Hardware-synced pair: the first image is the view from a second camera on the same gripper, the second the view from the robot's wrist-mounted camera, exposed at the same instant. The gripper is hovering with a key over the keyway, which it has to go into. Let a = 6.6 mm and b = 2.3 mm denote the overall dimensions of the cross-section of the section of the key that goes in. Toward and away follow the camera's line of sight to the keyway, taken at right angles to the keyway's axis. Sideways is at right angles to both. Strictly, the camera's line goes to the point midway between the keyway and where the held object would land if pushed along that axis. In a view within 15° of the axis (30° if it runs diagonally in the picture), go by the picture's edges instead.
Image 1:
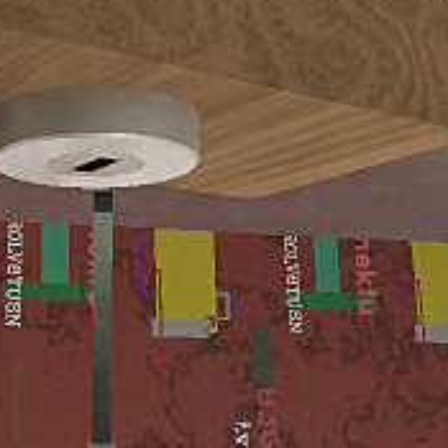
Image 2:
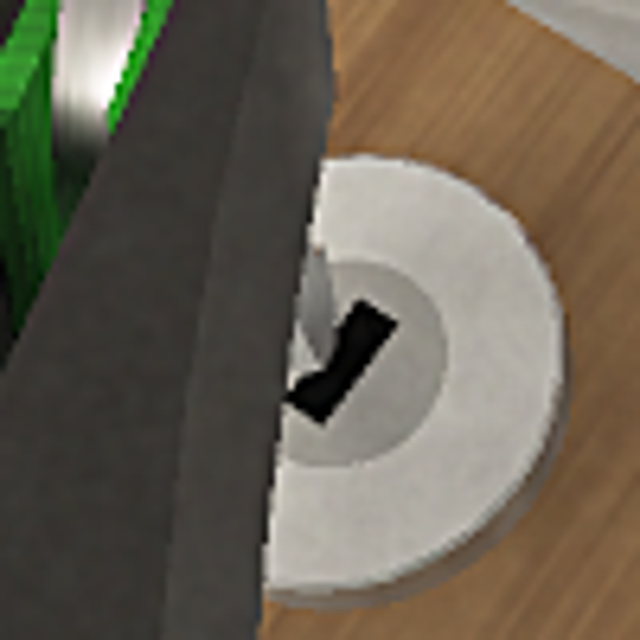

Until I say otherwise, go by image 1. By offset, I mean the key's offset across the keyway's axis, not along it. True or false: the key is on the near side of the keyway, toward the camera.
False
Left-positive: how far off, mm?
-1 mm
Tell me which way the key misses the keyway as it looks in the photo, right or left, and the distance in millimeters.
Right, 1 millimeter
